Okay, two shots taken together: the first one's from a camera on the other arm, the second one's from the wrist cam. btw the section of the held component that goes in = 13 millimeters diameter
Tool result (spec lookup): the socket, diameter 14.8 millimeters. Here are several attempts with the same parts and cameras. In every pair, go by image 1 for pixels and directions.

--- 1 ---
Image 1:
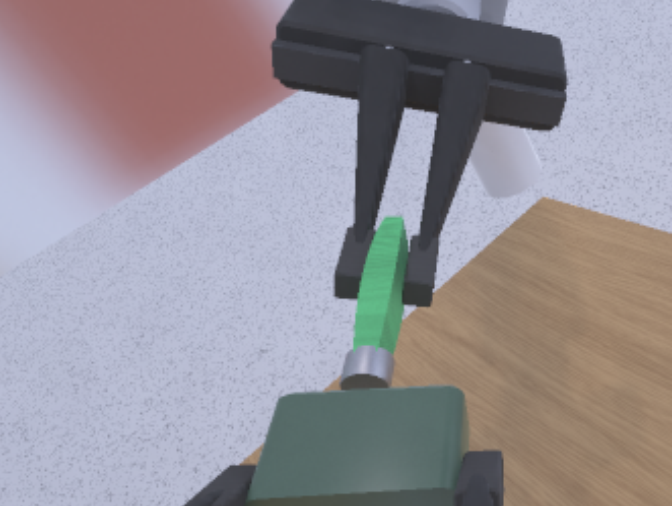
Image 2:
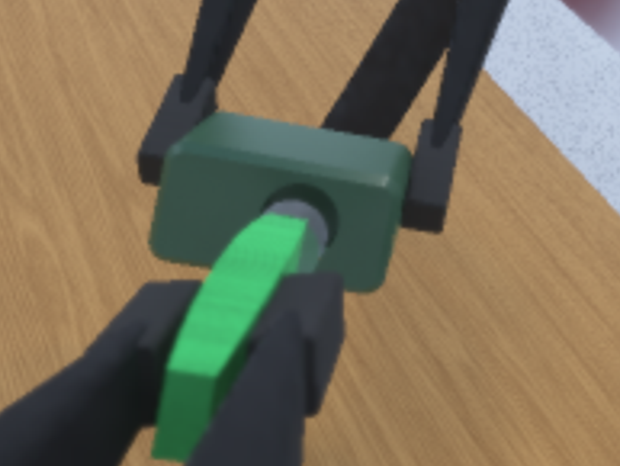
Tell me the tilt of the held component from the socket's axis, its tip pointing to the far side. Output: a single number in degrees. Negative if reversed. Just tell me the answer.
0

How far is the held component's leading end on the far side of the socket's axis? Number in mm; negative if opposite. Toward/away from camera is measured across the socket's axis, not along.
0

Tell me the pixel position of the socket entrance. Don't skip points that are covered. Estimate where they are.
[360, 411]

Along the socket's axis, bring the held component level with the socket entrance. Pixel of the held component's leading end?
[360, 411]

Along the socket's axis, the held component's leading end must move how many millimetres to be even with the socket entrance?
7 mm

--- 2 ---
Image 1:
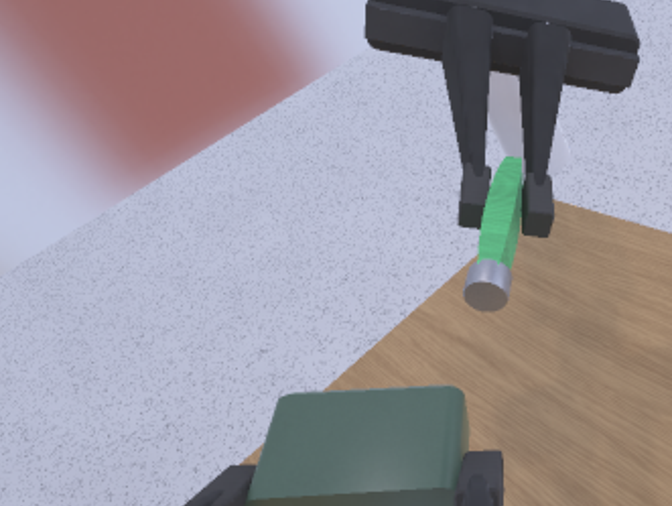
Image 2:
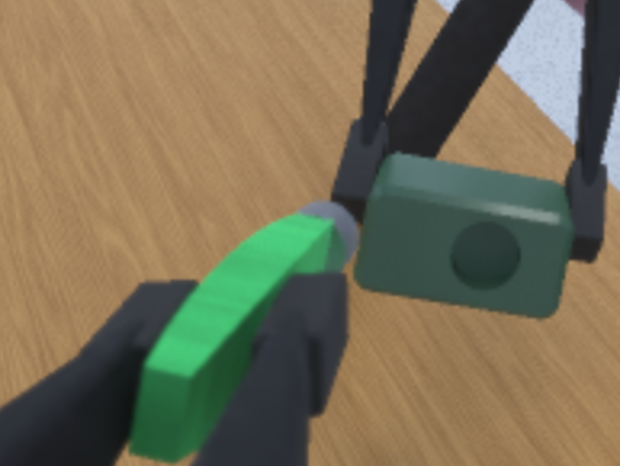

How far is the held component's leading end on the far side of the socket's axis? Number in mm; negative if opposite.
-15

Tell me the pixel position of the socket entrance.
[360, 411]

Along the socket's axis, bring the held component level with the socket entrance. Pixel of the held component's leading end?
[482, 383]

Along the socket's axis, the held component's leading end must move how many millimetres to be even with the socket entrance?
28 mm

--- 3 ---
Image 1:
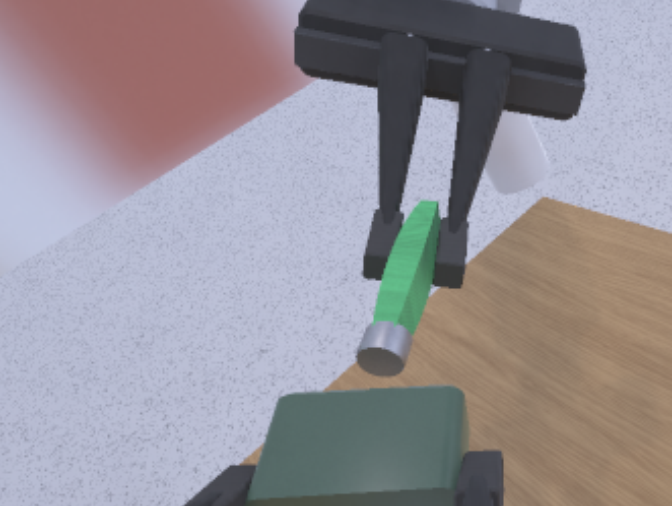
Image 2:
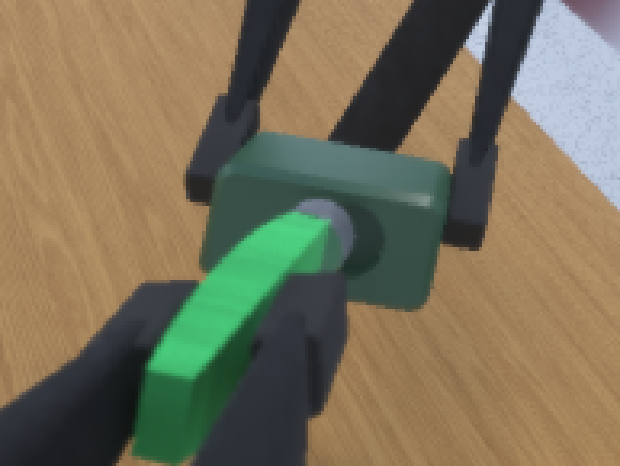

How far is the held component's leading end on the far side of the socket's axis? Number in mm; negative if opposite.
-6

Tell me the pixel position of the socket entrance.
[360, 411]

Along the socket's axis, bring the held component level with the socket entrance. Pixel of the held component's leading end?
[373, 399]

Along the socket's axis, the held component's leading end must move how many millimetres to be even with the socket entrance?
11 mm
